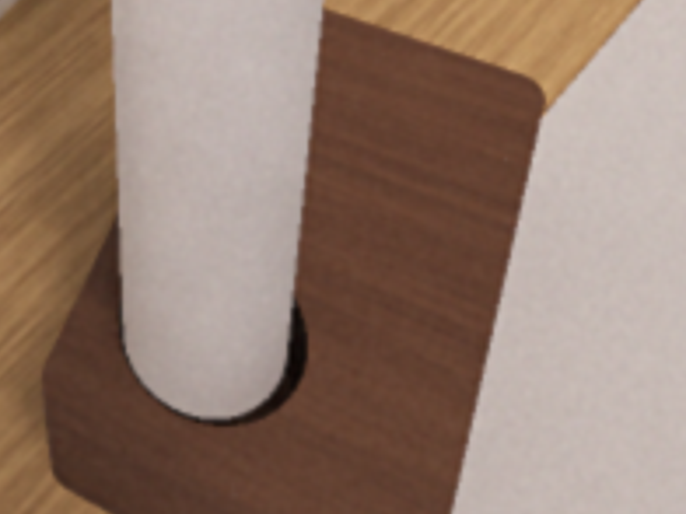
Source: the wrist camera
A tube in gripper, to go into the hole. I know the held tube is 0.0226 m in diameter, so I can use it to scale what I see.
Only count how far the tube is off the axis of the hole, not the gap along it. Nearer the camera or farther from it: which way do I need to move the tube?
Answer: Farther from it.

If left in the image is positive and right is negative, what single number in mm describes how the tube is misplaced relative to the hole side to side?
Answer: +1.1 mm
